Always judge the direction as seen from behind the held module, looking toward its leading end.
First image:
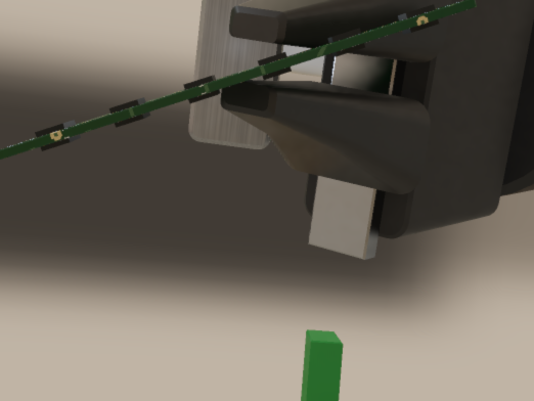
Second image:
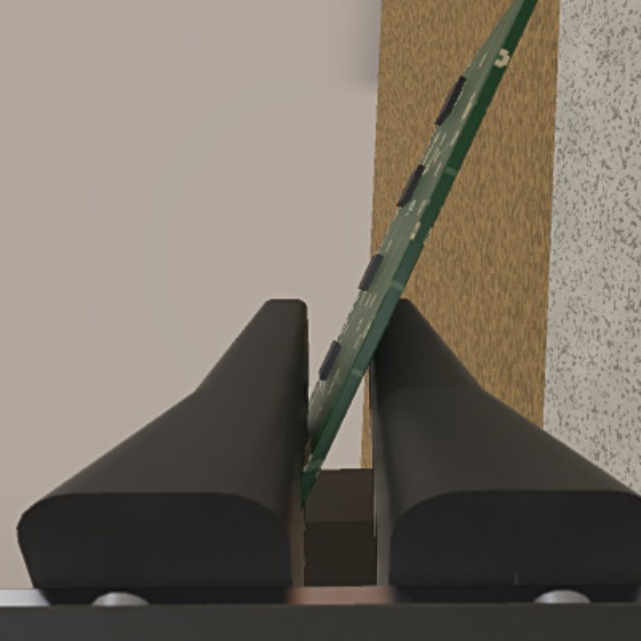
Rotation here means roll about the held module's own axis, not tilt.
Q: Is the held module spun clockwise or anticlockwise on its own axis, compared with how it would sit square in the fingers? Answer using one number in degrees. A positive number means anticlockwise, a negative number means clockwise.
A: -26
